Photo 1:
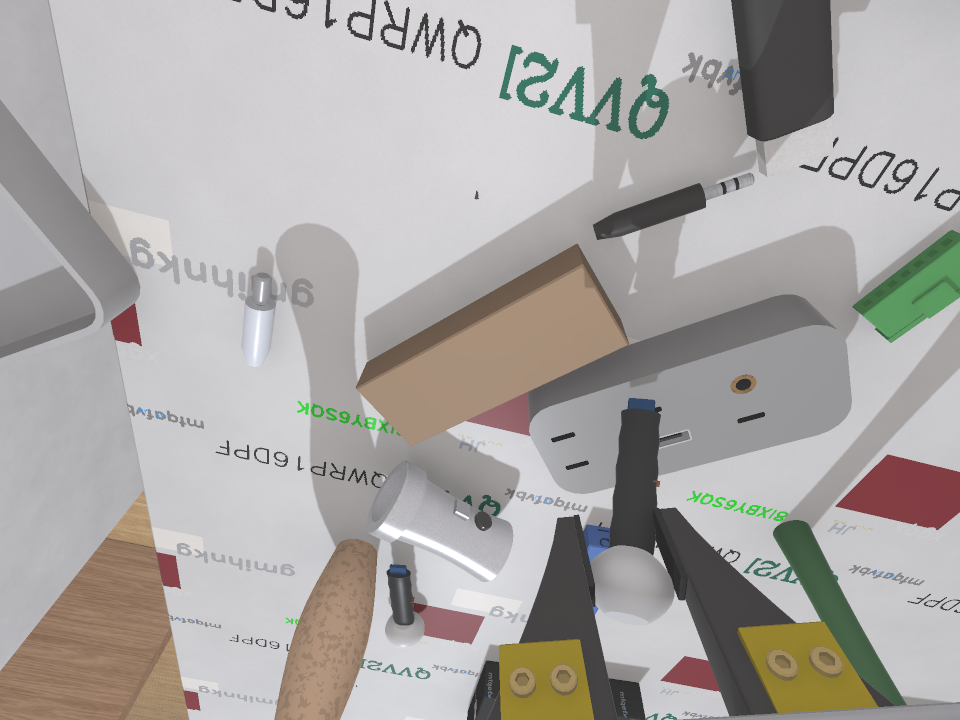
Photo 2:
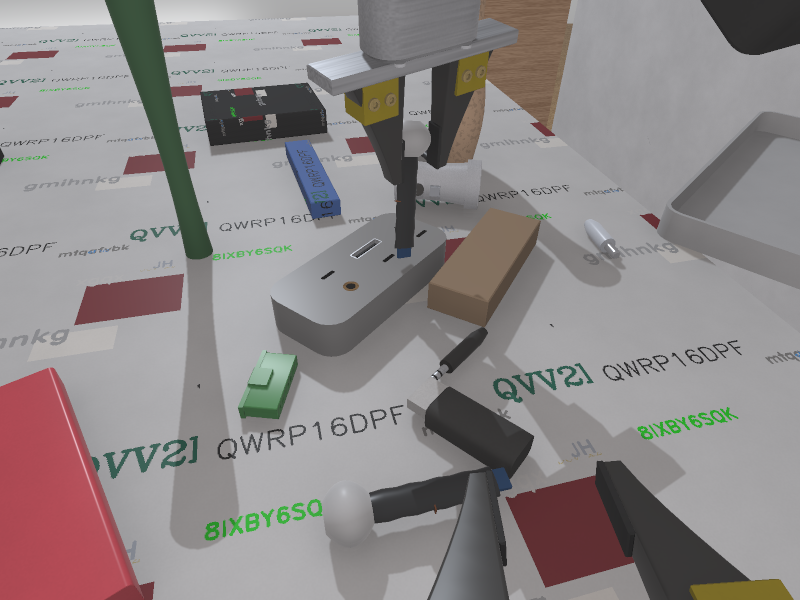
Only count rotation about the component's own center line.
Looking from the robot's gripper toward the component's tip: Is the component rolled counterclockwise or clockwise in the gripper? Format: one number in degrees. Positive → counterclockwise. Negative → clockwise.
5

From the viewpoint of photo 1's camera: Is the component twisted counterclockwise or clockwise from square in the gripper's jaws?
Counterclockwise
